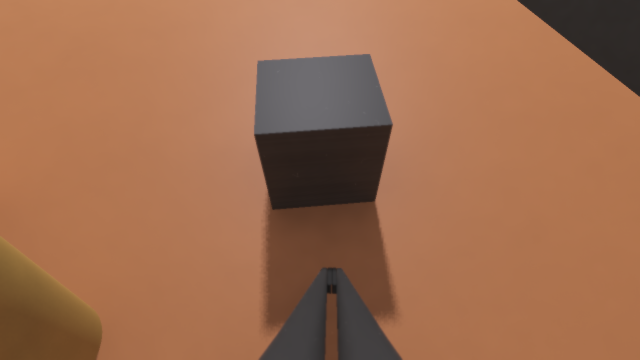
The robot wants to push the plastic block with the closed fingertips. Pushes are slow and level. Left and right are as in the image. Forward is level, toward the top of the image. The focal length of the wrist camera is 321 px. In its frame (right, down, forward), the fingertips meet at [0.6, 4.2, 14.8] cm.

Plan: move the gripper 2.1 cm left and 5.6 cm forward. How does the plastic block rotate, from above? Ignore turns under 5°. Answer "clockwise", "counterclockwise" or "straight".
clockwise

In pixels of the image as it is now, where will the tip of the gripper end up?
[293, 175]

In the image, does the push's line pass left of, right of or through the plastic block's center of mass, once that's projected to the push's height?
Left of it

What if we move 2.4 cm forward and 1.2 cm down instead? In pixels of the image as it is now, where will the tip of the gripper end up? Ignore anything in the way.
[330, 235]

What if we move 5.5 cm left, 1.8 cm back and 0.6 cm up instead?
[199, 309]
